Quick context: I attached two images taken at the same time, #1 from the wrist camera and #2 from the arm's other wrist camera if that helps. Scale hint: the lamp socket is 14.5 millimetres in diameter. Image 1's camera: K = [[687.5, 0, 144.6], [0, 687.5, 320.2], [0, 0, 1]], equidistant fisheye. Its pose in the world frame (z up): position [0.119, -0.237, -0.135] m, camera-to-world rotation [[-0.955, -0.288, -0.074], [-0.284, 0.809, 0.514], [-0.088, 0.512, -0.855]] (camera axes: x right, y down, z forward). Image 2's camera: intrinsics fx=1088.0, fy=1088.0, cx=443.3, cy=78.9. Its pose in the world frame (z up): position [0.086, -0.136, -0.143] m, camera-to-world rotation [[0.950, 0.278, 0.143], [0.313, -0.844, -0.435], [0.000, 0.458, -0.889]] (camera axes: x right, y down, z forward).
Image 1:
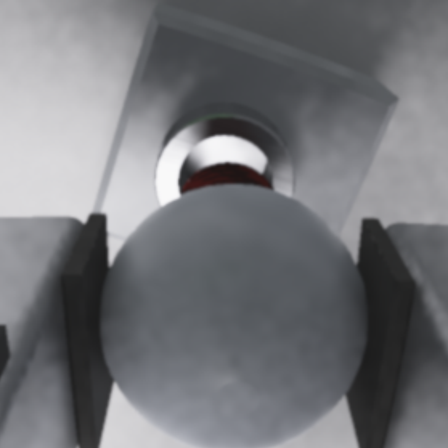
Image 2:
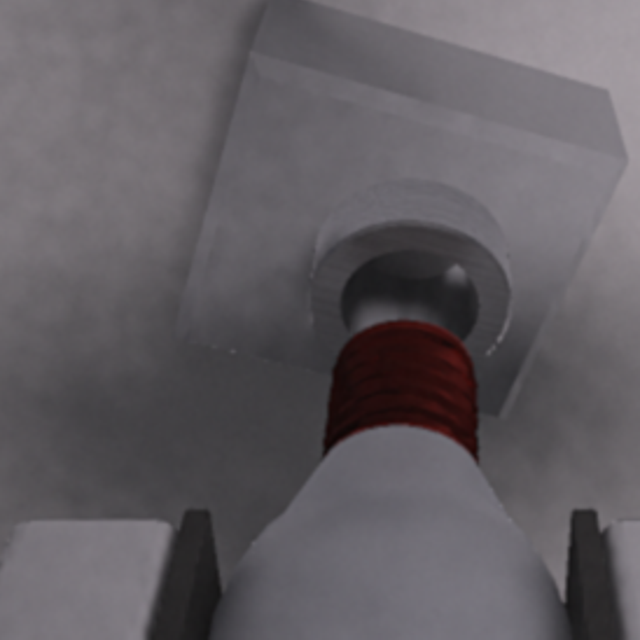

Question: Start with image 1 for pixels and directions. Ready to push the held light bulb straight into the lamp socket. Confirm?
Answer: Yes. It's lined up and straight, so push it straight in.
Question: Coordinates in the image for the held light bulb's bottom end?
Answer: [227, 206]
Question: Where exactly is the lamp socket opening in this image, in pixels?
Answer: [225, 183]
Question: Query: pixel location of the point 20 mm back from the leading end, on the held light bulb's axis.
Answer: [231, 272]
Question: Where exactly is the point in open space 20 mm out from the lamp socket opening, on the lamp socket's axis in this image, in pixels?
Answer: [227, 237]
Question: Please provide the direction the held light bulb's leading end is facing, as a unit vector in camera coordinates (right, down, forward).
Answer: [0.09, -0.51, 0.85]
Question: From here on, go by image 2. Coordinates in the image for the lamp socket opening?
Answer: [409, 307]
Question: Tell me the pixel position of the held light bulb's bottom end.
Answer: [404, 371]
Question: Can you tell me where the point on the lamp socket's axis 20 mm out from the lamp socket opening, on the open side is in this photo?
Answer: [403, 455]
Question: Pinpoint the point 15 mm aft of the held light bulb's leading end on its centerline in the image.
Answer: [399, 497]
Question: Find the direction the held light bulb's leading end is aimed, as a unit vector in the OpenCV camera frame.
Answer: [0.00, -0.46, 0.89]
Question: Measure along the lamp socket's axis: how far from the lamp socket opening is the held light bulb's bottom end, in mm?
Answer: 9.7 mm
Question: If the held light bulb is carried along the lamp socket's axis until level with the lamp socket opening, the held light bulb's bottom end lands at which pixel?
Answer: [407, 306]
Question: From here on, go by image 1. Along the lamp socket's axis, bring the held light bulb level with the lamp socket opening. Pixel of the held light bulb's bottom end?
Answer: [226, 183]
